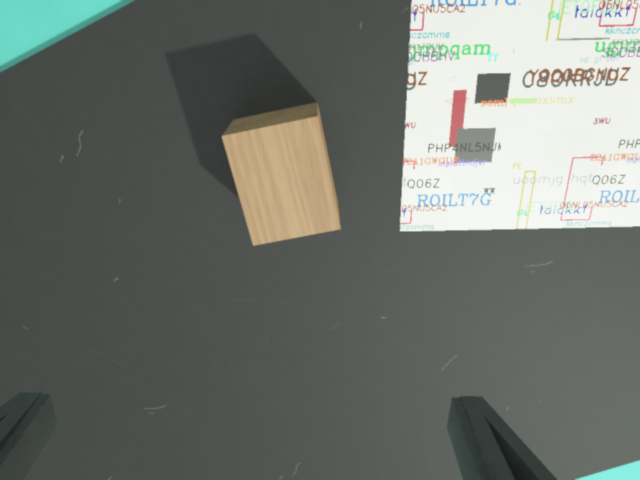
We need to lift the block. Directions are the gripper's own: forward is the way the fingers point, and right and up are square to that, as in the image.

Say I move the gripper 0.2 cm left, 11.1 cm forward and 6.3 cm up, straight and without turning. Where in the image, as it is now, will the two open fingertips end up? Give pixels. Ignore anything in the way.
(173, 7) and (384, 11)

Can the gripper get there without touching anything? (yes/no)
yes

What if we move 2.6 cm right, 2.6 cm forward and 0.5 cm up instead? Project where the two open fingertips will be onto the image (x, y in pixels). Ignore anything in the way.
(228, 303) and (539, 306)
